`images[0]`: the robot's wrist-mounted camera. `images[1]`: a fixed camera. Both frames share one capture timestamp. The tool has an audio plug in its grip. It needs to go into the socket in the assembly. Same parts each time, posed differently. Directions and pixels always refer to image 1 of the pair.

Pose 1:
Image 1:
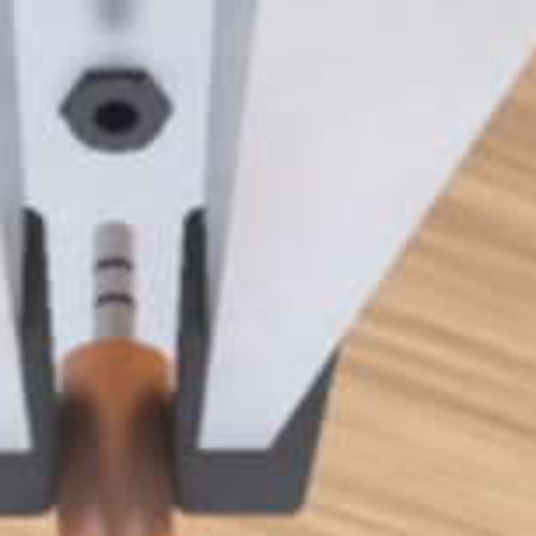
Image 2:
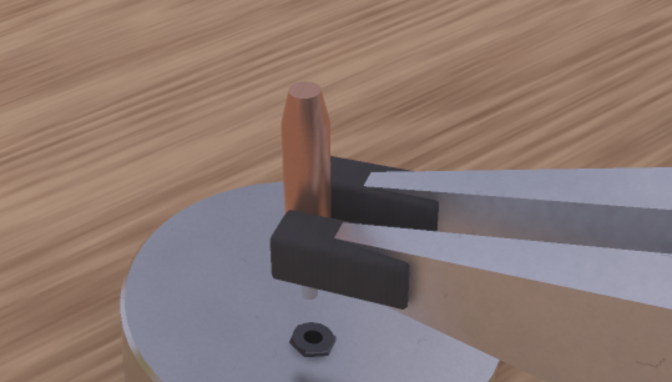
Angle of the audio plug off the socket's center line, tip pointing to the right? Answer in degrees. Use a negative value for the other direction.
0

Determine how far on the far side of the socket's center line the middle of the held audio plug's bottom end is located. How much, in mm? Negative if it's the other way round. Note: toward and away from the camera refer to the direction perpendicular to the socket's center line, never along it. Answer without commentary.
2

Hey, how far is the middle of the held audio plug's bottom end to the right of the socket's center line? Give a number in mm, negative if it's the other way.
0

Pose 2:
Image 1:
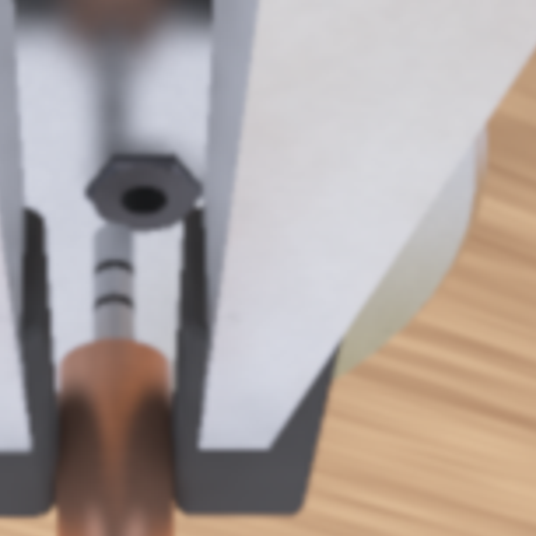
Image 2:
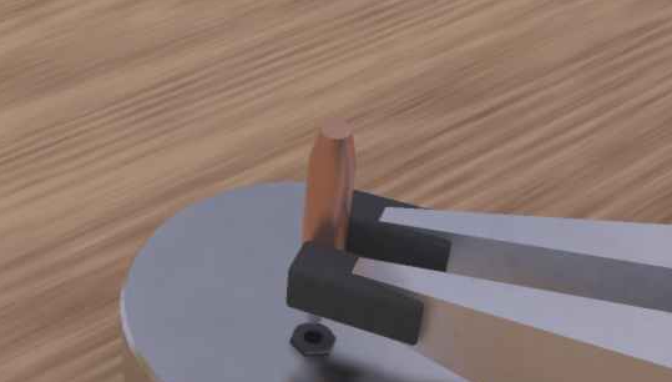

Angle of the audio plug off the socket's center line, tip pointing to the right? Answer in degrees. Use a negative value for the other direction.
0

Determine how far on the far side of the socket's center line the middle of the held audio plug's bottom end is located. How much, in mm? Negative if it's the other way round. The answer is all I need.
1

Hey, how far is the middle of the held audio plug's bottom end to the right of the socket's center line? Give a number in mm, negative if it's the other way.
-3

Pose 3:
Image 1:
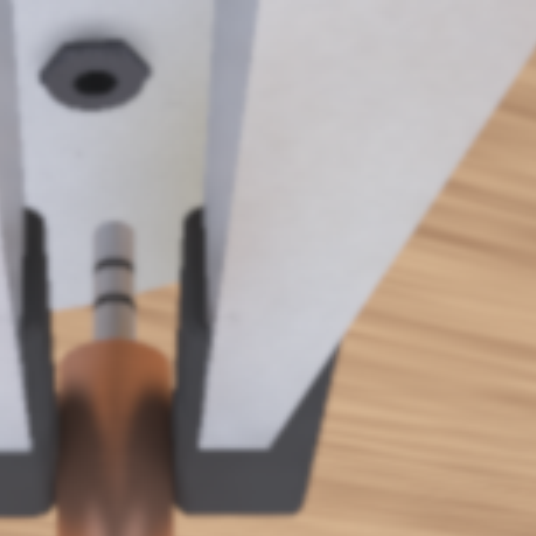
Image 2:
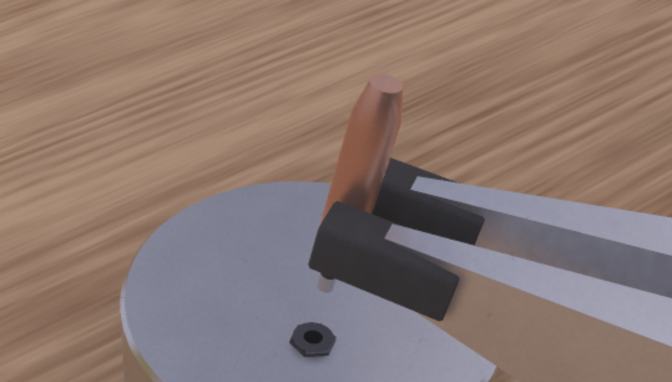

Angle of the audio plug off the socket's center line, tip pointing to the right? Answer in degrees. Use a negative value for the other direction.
3

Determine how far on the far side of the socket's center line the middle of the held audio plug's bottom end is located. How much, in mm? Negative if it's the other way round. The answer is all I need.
-2

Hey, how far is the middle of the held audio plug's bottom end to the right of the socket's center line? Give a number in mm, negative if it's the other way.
1
